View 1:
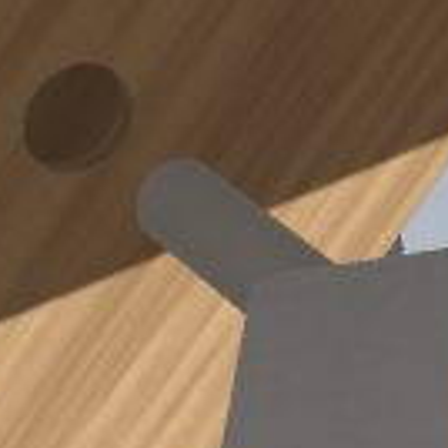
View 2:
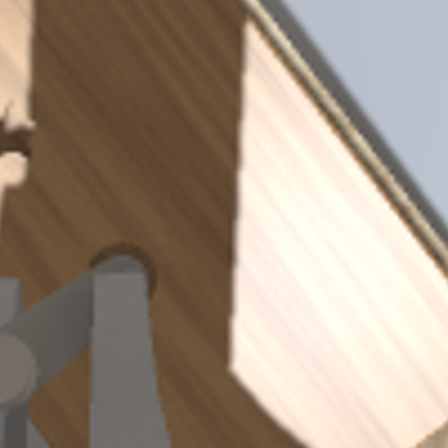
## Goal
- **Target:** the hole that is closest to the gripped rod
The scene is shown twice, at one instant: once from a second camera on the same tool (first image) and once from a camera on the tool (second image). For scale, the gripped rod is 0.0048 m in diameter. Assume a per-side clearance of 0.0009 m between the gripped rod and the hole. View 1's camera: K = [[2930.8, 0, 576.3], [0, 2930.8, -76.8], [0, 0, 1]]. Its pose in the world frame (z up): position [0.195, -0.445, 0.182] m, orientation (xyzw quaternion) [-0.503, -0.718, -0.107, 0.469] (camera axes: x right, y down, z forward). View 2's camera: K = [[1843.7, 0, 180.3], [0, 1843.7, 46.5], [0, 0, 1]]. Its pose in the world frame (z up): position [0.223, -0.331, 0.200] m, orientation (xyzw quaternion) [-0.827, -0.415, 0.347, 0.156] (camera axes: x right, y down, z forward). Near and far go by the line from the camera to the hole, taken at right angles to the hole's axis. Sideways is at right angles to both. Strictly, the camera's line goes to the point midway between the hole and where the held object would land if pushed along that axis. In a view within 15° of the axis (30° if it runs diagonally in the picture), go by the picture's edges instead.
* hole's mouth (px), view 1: (78, 118)
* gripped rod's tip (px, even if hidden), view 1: (172, 196)
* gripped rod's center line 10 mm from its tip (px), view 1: (253, 260)
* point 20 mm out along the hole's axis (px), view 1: (237, 265)
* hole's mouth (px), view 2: (121, 278)
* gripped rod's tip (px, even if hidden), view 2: (123, 281)
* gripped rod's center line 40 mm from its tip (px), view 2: (26, 352)
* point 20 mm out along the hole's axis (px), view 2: (102, 306)
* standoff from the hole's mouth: 10 mm
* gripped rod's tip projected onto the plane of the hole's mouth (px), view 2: (131, 269)
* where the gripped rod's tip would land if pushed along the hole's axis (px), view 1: (95, 126)

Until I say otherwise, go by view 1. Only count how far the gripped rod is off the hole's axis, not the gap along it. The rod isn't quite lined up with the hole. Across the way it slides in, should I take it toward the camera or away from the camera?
toward

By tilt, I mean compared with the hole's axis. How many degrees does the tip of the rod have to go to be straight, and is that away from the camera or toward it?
4°, toward the camera

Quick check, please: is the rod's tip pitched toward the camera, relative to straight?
No

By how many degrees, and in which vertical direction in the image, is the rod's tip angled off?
2° down

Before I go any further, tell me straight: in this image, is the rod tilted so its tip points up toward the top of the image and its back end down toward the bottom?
No
